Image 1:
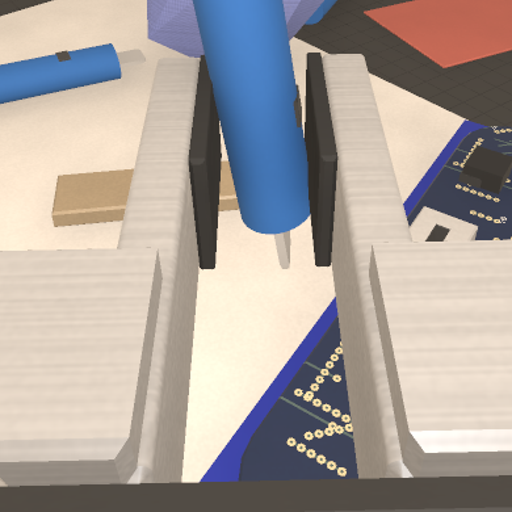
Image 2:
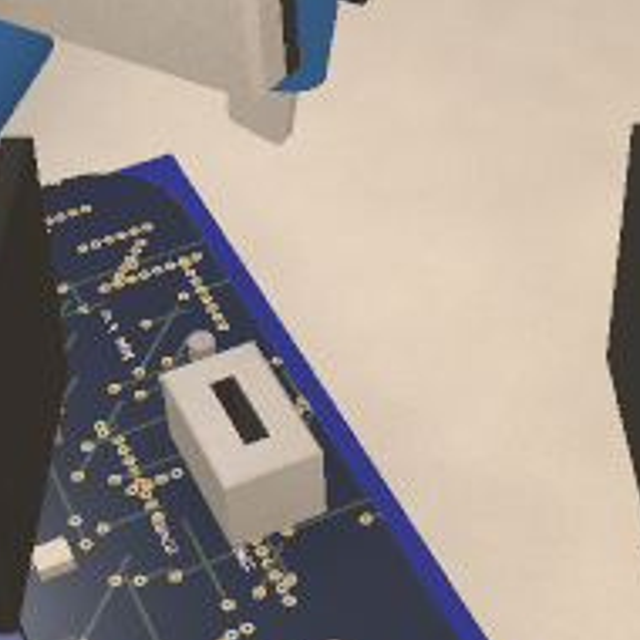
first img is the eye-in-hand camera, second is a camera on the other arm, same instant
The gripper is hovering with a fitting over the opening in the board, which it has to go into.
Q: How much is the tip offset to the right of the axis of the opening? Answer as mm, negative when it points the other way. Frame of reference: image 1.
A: -24.4

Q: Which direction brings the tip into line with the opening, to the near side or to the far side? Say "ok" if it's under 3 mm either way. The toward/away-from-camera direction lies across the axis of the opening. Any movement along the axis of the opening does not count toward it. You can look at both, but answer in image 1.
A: Far side

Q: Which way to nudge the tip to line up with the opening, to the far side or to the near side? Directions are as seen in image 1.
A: Far side

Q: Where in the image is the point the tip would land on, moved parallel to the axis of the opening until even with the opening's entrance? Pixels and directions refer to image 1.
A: [285, 305]

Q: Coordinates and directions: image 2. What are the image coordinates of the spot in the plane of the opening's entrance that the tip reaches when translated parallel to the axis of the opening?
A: [264, 209]

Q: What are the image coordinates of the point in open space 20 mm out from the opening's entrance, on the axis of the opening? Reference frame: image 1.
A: [451, 155]

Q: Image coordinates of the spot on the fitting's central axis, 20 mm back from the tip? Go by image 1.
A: [265, 146]

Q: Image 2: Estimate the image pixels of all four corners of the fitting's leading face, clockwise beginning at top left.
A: [231, 121], [237, 117], [284, 142], [278, 146]

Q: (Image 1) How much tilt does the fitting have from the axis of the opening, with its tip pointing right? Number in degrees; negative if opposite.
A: 11

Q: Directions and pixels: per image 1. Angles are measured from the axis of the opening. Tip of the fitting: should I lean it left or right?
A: Left.

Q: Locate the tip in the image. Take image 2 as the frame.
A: [257, 131]

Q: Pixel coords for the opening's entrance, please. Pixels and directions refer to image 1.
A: [433, 241]

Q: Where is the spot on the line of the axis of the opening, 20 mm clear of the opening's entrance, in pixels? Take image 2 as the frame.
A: [223, 272]

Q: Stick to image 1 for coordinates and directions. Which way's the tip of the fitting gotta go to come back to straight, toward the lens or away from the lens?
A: Away

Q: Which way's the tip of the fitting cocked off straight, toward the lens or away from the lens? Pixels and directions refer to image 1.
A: Toward

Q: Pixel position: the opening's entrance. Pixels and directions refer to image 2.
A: [239, 409]

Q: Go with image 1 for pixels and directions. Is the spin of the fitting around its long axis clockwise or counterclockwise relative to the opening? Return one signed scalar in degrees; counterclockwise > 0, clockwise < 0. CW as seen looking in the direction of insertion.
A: 30

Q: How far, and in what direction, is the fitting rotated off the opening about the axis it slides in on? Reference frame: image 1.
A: 30 degrees counterclockwise

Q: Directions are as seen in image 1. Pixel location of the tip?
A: [286, 255]

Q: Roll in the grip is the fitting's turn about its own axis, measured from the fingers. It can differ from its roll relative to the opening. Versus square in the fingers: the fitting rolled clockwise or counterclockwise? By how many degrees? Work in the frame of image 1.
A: 4° clockwise
